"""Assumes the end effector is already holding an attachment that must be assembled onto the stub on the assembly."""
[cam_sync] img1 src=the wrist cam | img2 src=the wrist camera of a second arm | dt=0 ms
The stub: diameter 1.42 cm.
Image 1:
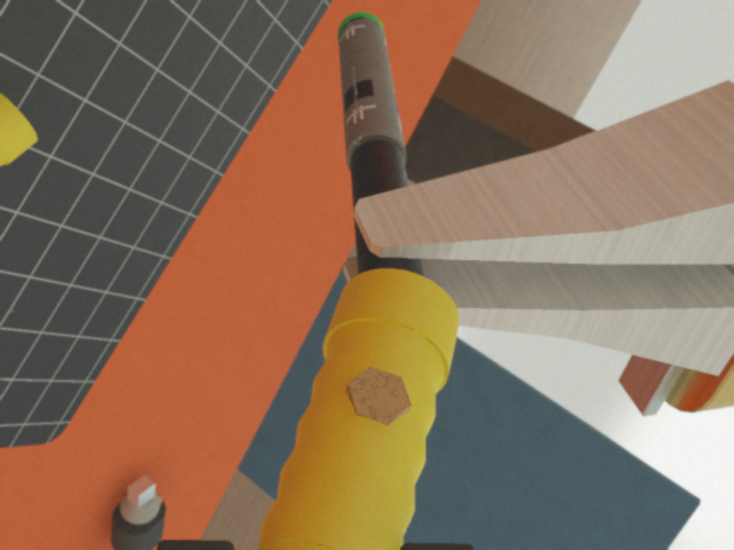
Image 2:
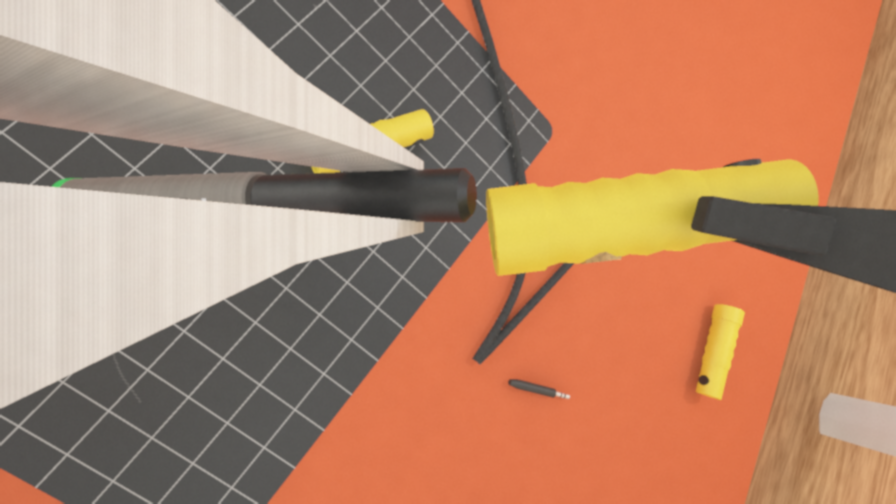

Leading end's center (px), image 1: (399, 311)
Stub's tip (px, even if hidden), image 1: (397, 331)
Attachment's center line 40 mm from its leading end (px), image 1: (344, 499)
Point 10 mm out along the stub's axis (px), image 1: (402, 367)
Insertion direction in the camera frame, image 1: [-0.05, -0.64, 0.77]
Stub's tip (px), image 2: (472, 195)
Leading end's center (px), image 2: (491, 232)
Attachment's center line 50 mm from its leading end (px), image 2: (683, 209)
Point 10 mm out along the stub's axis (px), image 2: (510, 194)
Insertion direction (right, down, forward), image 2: [-0.95, -0.02, 0.30]
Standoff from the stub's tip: 5 mm
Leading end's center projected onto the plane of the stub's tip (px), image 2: (473, 232)
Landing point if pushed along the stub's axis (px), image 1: (397, 294)
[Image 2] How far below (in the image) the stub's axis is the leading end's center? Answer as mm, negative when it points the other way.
+10
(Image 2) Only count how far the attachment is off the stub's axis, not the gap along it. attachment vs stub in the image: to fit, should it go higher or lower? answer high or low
high
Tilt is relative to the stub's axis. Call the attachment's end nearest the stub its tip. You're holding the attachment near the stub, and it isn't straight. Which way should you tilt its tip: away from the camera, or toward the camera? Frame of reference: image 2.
away
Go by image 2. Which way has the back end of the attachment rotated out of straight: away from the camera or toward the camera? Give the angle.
Away from the camera, 16.4°
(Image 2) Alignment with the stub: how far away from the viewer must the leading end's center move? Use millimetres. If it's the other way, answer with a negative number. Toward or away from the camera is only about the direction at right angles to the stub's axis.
-1
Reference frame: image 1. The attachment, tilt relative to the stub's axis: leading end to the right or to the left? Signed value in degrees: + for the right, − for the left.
+17.4
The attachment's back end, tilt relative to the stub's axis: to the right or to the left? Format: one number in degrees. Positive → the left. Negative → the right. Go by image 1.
+17.4
